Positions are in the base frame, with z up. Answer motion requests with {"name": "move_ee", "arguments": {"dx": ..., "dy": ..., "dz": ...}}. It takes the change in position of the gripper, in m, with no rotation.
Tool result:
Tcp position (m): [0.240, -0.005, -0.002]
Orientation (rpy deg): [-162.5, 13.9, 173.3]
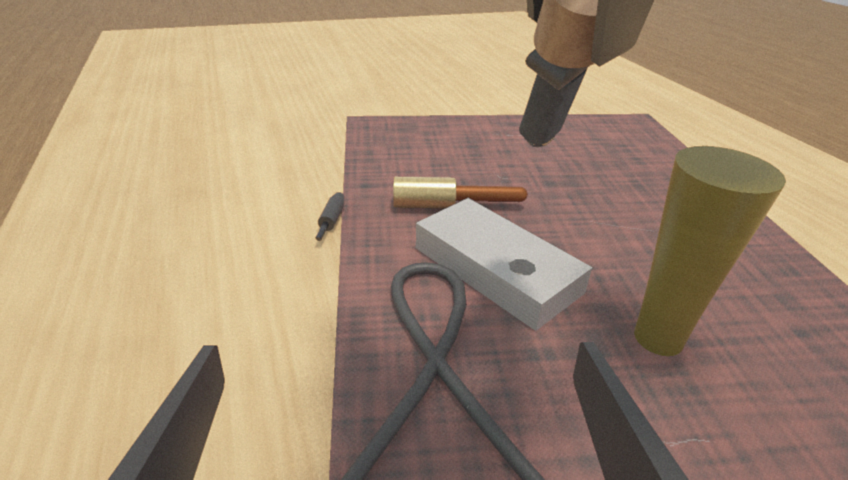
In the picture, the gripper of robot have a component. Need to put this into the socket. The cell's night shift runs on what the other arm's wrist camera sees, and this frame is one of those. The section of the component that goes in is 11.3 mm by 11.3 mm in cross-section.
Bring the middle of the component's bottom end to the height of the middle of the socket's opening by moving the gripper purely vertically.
{"name": "move_ee", "arguments": {"dx": 0.000, "dy": 0.000, "dz": -0.059}}
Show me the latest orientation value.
[-162.5, 13.9, 173.3]
